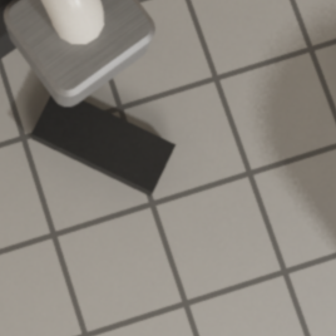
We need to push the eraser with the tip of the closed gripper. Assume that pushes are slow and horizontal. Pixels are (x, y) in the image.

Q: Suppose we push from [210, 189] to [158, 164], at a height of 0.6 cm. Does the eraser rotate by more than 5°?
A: No.
